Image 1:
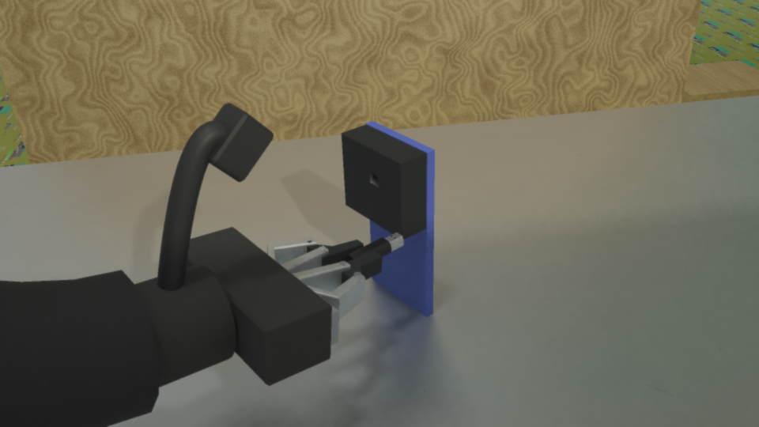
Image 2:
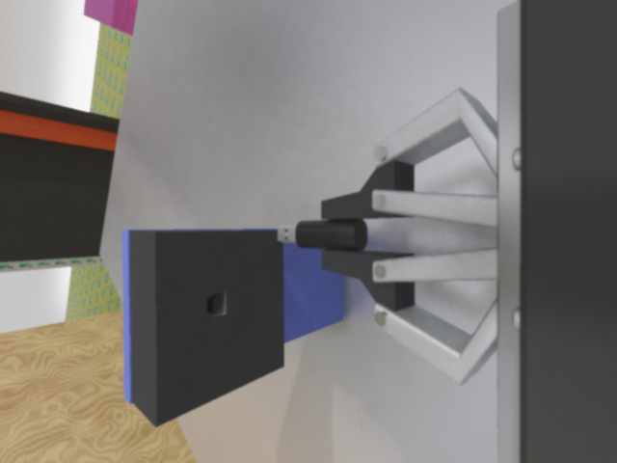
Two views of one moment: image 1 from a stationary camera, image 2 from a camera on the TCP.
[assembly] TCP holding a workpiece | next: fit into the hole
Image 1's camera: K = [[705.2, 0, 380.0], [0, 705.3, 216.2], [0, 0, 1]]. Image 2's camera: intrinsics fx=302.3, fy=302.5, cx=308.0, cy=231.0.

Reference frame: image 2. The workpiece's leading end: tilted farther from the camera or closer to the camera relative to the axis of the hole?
closer
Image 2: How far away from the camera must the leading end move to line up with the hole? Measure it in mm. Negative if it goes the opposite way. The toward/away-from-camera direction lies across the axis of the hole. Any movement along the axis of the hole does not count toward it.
-29
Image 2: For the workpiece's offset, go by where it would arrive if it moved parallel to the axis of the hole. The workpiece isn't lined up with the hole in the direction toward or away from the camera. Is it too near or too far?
Too far
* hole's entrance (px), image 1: (374, 179)
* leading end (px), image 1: (399, 238)
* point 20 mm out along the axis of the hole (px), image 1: (350, 189)
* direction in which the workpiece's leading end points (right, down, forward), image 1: [0.77, -0.37, 0.52]
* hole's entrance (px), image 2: (216, 304)
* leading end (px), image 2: (283, 234)
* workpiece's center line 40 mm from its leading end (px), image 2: (358, 234)
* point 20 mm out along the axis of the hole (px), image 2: (249, 314)
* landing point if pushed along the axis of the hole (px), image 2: (282, 234)
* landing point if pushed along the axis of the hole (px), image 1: (400, 238)
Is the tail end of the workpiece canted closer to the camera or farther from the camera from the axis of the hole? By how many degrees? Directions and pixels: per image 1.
farther, 0.9°
